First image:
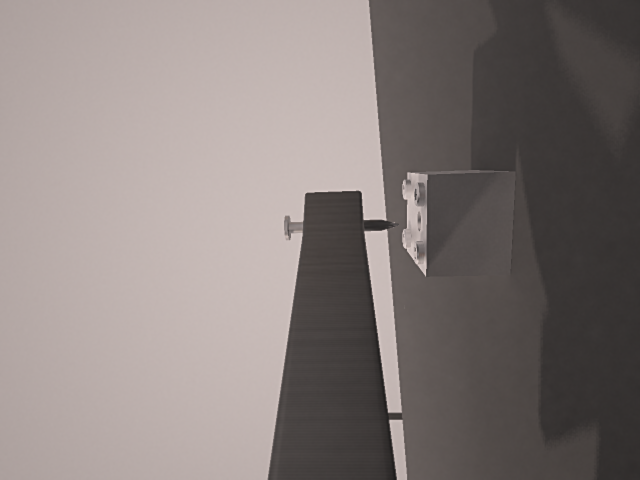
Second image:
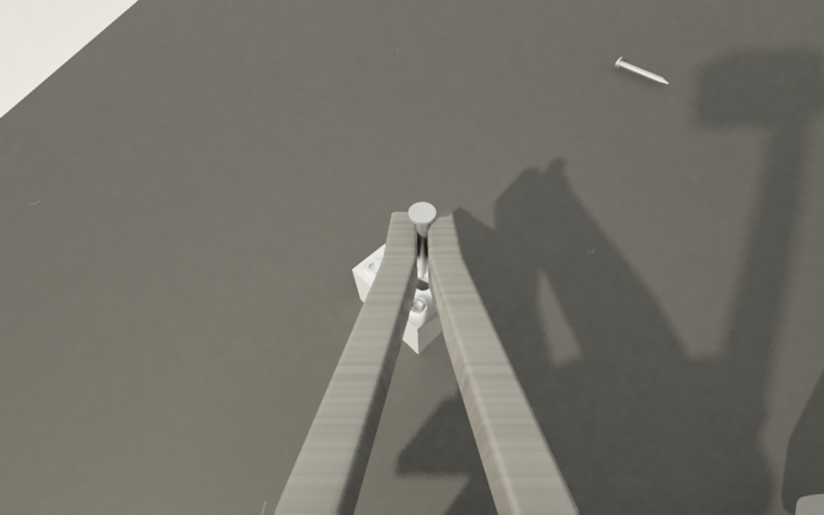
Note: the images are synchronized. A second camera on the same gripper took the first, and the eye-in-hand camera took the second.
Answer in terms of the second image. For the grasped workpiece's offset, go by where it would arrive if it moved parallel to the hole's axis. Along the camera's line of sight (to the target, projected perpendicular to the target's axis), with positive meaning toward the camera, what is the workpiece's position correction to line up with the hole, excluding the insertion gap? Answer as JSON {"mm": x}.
{"mm": -1.2}
